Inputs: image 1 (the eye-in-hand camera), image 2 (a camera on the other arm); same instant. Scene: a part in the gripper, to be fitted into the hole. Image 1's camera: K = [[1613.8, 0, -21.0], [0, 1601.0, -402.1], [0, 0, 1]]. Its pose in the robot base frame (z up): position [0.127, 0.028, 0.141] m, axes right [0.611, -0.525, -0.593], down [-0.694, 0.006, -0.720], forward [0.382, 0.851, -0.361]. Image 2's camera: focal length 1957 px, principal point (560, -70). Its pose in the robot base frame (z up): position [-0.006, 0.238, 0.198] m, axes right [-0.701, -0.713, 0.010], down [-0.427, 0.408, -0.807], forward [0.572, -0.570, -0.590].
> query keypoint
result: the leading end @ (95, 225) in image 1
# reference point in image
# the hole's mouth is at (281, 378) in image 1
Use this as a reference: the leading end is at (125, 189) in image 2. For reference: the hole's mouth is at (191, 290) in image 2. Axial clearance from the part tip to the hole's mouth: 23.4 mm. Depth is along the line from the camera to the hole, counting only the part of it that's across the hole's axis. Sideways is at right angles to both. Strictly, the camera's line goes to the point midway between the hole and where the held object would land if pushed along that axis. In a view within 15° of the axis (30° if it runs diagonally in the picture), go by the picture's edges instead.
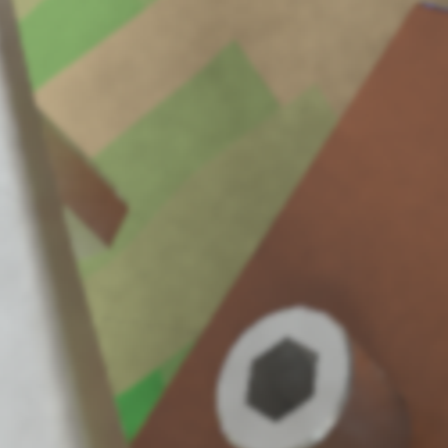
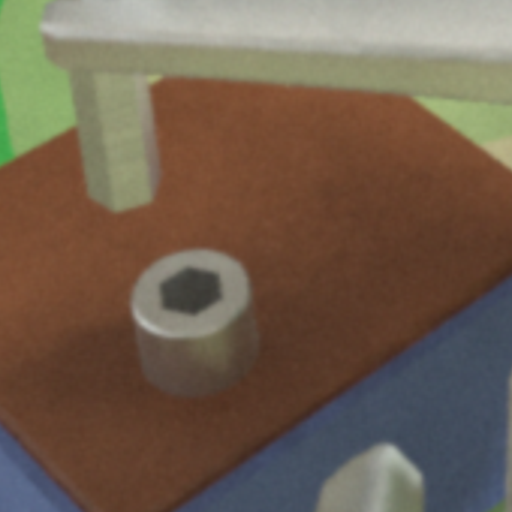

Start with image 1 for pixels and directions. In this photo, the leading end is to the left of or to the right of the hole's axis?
Left
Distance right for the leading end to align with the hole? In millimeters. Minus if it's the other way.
+2
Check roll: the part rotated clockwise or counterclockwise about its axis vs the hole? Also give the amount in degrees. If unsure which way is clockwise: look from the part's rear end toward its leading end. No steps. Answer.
19.4° clockwise
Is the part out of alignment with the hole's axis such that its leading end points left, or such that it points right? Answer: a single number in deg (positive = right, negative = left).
+0.6
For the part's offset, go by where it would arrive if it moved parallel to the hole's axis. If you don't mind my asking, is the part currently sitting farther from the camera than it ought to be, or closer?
farther
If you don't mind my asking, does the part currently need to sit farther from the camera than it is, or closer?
closer
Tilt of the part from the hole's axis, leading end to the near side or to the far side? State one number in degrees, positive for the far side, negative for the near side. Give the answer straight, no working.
+0.4
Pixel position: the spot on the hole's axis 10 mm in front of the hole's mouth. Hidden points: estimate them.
(226, 322)
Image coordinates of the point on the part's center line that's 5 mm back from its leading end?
(65, 195)
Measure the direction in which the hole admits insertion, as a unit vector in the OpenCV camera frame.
[0.59, 0.72, 0.36]
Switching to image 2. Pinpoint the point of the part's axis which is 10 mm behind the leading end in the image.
(116, 127)
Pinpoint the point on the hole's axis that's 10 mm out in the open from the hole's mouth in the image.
(182, 235)
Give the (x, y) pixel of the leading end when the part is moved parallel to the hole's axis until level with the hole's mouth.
(148, 324)
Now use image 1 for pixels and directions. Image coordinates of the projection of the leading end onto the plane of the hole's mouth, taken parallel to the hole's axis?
(226, 358)
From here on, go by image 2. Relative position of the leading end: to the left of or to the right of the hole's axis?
Left
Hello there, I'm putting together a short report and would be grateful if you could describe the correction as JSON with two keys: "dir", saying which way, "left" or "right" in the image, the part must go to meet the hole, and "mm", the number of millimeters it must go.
{"dir": "right", "mm": 6}
